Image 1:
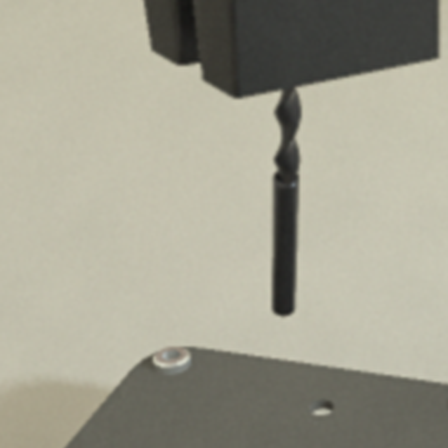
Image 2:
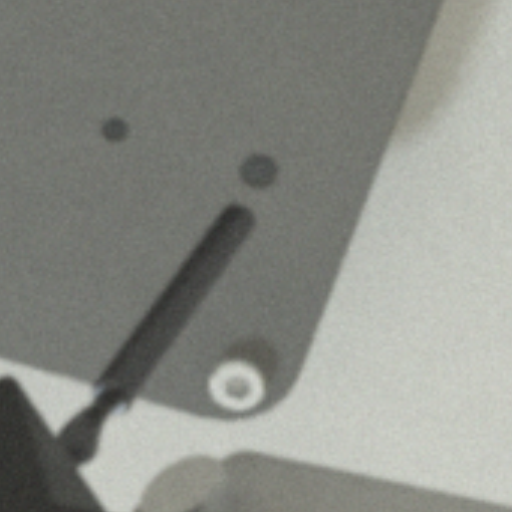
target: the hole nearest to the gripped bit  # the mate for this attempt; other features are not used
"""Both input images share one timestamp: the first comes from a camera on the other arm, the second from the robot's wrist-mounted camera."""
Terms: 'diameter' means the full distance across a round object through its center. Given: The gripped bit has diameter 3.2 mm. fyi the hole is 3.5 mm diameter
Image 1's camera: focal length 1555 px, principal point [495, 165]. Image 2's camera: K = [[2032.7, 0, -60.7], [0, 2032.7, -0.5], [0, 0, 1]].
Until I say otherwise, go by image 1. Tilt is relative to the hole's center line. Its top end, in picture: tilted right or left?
right

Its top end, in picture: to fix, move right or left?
left

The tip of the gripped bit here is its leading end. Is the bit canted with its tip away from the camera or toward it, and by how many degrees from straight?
Tip away from the camera, 23°

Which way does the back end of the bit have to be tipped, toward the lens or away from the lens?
Away from the lens

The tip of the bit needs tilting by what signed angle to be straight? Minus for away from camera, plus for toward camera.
+23°

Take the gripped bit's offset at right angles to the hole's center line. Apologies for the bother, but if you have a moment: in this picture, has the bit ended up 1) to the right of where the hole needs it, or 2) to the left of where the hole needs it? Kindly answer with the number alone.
2

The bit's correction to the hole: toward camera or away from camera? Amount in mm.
Away from camera, 1.6 mm.
